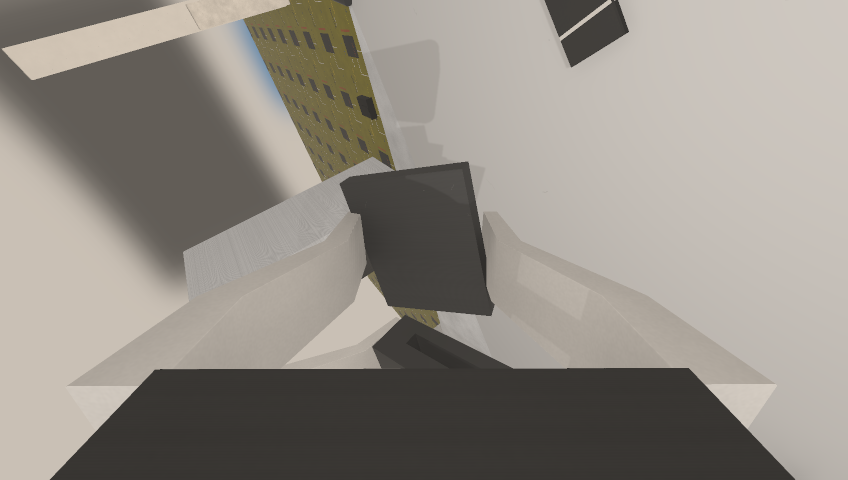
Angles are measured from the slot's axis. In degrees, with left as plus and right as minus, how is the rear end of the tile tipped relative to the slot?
+2.1°
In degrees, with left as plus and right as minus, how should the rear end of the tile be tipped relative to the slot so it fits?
-2.1°
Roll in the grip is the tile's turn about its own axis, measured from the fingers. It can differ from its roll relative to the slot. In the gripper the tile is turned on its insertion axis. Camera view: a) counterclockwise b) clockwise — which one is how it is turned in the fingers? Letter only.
b
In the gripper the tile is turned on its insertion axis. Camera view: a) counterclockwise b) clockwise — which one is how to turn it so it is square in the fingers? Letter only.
a
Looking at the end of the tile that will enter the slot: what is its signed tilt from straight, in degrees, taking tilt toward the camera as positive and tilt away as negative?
3.0°
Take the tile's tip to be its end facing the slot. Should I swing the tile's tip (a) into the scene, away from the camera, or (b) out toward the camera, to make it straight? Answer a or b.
a
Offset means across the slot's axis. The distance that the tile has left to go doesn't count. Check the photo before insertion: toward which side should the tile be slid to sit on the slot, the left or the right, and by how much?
The left, 1.5 mm
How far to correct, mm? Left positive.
1.5 mm
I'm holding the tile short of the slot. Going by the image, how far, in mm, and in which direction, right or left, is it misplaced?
1.5 mm, right
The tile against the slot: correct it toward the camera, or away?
toward the camera
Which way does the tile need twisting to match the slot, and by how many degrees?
Clockwise, 17.8°
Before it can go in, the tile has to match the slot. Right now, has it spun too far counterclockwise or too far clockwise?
counterclockwise
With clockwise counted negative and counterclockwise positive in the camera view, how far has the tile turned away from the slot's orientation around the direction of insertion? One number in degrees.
+17.8°
